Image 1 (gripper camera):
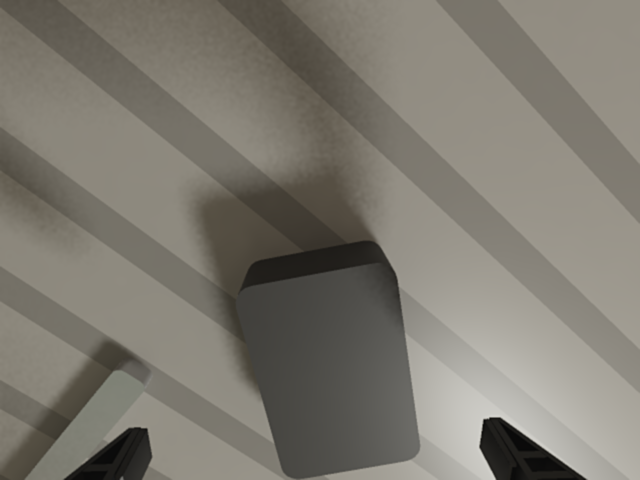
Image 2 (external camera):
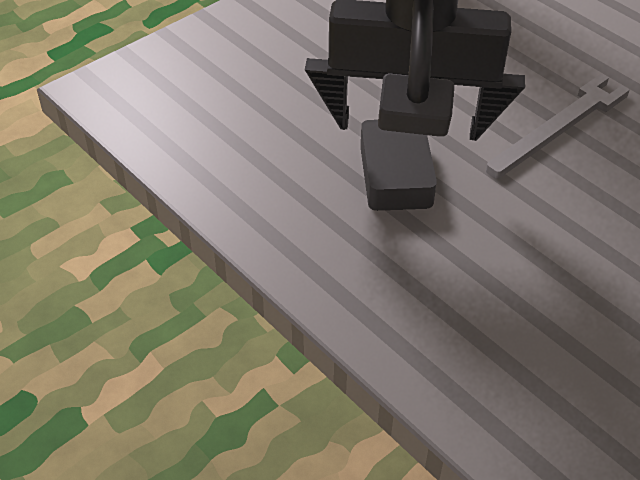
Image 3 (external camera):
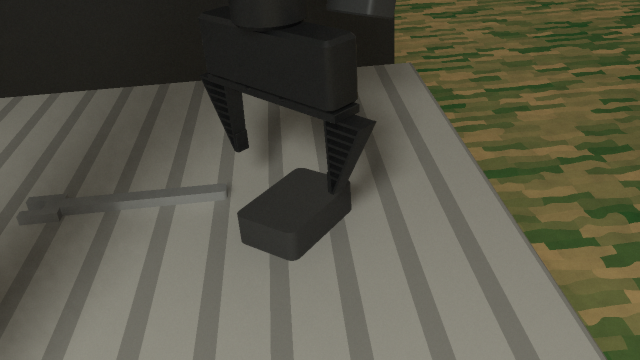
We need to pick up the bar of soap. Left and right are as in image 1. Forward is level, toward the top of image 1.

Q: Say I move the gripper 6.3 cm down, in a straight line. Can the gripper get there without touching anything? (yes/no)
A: no

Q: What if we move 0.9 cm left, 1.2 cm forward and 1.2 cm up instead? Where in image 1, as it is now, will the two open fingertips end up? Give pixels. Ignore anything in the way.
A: (88, 443) and (471, 432)

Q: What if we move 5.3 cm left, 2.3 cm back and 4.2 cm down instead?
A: (66, 407) and (301, 401)

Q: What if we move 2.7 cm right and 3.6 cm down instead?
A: (261, 364) and (510, 358)
